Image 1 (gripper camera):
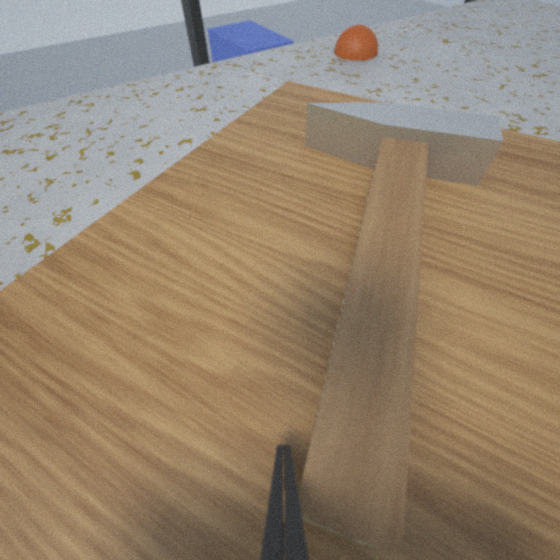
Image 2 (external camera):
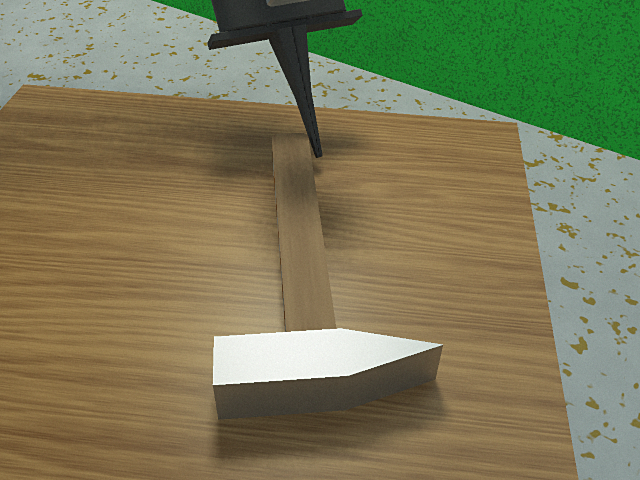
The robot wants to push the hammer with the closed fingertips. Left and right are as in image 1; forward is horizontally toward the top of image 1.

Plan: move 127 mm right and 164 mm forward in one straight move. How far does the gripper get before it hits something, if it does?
About 1 mm

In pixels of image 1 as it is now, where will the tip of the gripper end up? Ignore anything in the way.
[477, 168]

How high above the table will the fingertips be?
11 mm

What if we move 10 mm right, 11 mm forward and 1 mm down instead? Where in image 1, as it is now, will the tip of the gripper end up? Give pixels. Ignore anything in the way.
[311, 417]

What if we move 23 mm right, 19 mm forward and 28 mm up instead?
[357, 362]
